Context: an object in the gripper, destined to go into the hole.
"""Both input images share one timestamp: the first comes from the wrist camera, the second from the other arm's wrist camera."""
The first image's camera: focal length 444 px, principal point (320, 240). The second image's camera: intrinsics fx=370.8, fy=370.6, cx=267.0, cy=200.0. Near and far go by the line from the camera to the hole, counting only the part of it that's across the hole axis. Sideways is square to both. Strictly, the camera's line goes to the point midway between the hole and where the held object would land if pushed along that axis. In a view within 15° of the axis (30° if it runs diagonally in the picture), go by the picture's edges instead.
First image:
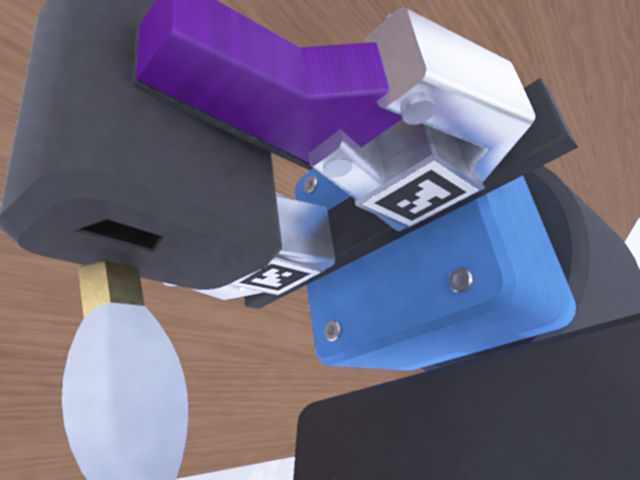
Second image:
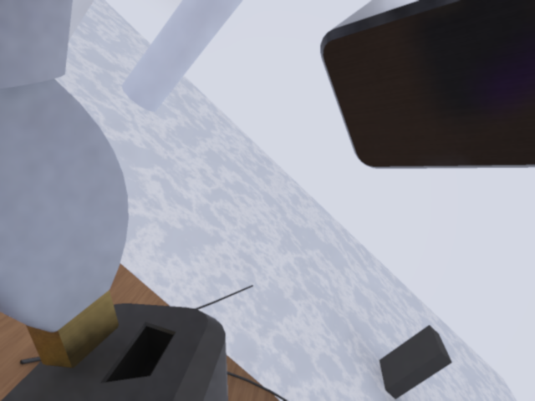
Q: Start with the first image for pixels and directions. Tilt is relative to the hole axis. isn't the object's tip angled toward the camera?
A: yes
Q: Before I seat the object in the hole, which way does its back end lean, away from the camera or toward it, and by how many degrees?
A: Away from the camera, by 5 degrees.
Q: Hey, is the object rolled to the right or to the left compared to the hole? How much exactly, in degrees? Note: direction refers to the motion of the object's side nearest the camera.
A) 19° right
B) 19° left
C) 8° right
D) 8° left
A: A
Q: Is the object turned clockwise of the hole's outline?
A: Yes.
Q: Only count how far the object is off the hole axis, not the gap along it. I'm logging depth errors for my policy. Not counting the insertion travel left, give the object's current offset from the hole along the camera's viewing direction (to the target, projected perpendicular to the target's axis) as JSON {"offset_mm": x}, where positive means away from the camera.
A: {"offset_mm": 6}
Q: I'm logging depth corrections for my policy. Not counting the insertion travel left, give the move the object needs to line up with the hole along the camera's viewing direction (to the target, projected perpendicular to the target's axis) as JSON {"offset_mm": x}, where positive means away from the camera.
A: {"offset_mm": -6}
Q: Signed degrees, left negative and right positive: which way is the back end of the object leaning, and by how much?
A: +10°
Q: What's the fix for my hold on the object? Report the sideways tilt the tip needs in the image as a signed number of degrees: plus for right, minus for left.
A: 10°
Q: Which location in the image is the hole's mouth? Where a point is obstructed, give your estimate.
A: (126, 235)
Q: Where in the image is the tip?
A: (112, 267)
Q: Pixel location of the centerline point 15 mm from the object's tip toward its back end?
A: (129, 385)
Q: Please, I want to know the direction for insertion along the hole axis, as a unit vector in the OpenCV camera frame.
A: [-0.15, -0.89, 0.43]
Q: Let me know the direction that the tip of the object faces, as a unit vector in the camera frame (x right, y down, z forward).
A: [-0.27, -0.92, 0.28]
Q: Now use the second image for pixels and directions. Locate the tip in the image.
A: (87, 342)
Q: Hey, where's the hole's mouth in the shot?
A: (144, 350)
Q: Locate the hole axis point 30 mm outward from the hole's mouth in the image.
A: (113, 68)
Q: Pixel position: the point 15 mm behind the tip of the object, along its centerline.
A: (47, 224)
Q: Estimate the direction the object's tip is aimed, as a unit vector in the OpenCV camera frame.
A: [0.02, 0.89, 0.46]
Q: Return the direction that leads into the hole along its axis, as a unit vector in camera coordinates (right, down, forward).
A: [0.00, 0.96, 0.28]
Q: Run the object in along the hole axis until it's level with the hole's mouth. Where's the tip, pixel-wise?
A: (89, 355)
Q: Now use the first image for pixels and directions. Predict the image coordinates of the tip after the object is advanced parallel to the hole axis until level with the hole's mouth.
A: (113, 255)
